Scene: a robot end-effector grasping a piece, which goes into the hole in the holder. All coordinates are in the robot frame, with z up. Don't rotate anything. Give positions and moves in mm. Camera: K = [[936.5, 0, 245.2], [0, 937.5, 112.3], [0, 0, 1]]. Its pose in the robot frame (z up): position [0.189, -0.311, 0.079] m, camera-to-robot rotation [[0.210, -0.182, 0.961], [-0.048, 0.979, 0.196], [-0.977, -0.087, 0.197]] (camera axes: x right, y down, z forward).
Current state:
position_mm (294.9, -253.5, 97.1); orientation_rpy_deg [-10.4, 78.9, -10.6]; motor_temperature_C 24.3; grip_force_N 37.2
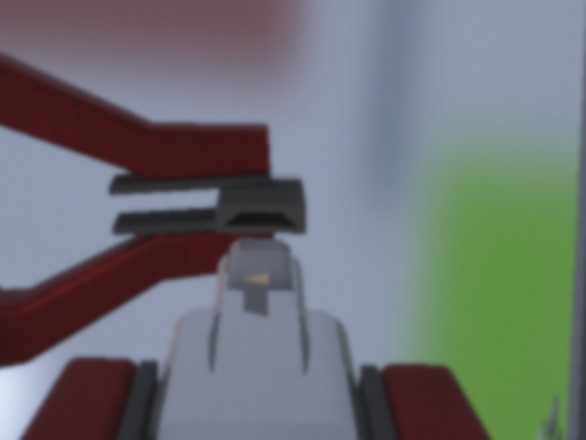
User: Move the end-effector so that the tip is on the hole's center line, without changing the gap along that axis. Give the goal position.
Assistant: (294.9, -253.5, 97.1)
